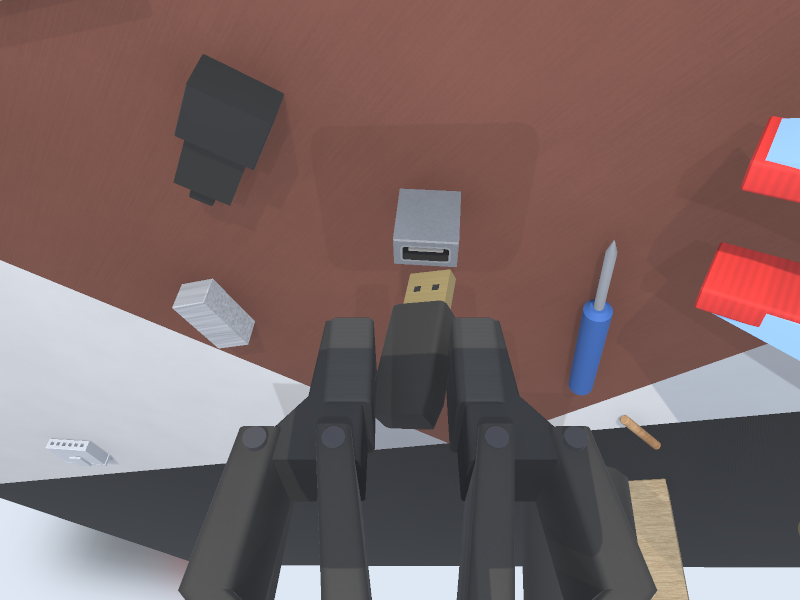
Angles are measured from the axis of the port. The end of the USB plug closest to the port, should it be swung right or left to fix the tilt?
It should be swung left.

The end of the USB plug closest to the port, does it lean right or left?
It leans right.

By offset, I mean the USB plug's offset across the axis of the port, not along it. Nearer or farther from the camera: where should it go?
nearer

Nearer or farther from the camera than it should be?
farther

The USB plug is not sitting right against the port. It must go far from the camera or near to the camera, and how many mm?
Near to the camera, by 3 mm.

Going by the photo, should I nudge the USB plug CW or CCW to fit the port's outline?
Nudge it 23° CW.

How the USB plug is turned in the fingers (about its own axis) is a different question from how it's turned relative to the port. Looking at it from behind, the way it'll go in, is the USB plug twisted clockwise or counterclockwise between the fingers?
counterclockwise

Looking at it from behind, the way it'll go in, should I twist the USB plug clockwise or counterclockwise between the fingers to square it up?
clockwise

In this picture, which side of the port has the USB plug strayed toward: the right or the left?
It has strayed toward the right.

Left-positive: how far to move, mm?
3 mm

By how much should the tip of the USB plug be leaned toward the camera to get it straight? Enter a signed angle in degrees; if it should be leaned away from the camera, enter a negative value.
-3°
